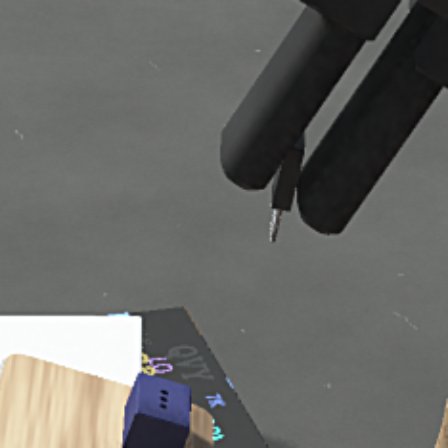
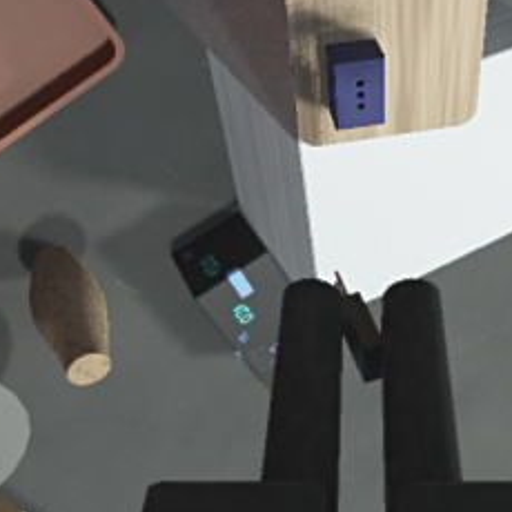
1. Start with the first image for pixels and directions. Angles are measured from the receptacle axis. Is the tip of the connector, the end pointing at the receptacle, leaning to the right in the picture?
Yes
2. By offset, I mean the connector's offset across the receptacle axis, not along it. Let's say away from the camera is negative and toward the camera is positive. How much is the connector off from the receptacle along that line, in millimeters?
-23.5 mm
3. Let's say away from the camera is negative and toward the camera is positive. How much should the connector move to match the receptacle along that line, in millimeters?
+23.5 mm
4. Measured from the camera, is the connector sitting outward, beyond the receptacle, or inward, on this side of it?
Outward
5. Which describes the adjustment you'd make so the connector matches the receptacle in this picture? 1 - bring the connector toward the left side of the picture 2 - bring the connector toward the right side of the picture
1
